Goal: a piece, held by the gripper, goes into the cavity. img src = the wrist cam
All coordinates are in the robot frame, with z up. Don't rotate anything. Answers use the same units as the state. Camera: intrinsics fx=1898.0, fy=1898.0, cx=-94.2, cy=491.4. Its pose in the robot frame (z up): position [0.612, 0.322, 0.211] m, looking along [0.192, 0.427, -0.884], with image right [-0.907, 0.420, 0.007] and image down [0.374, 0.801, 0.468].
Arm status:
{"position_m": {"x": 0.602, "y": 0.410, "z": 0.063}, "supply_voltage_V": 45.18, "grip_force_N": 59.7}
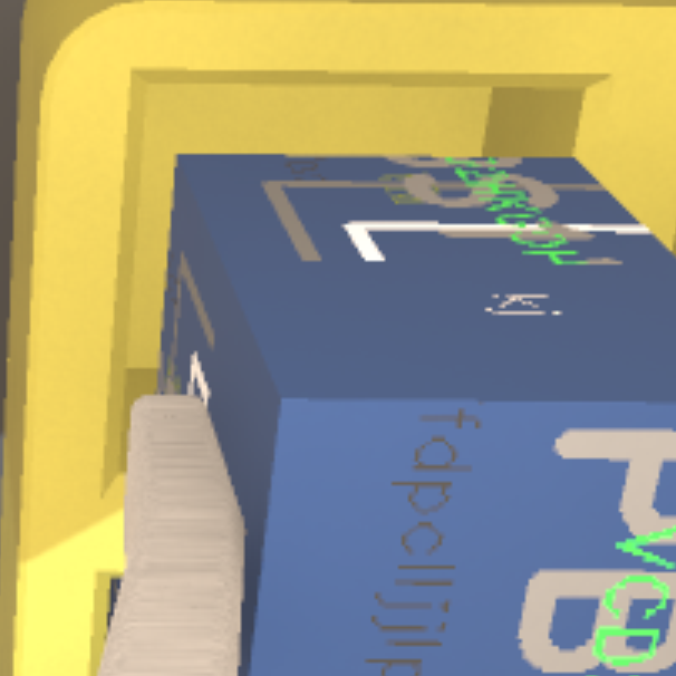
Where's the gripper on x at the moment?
0.602 m
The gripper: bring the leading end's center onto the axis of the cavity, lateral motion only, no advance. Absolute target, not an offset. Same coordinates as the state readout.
{"x": 0.601, "y": 0.410, "z": 0.063}
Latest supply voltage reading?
45.18 V
